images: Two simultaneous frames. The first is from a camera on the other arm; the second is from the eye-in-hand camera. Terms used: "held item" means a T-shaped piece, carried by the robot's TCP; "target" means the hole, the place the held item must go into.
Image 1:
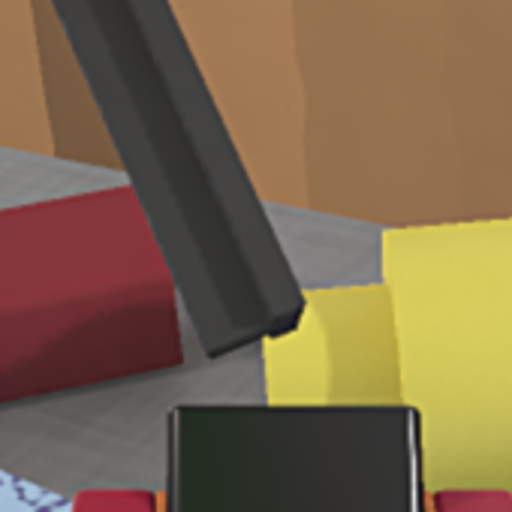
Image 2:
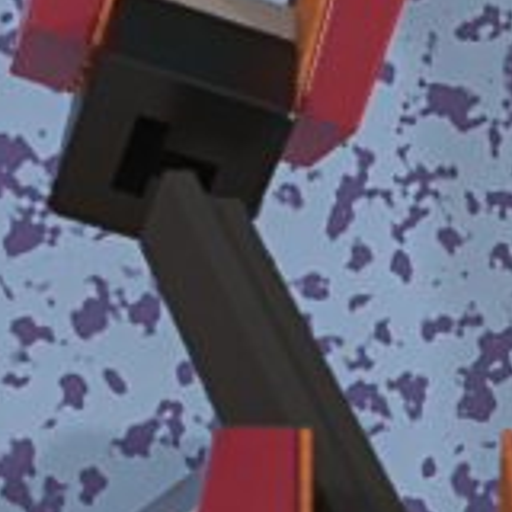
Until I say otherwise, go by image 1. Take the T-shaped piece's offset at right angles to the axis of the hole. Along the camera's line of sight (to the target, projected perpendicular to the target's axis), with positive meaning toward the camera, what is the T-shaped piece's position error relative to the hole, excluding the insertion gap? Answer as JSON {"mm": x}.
{"mm": 1.4}
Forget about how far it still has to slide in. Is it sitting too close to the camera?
Yes
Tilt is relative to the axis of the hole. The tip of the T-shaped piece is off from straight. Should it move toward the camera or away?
toward
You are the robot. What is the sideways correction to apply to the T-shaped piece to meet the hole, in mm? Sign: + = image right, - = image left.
+2.8 mm
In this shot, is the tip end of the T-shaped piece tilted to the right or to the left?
It's tilted to the right.
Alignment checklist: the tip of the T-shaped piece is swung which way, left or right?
right
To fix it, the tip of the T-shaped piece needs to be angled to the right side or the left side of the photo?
It needs to be angled to the left side.
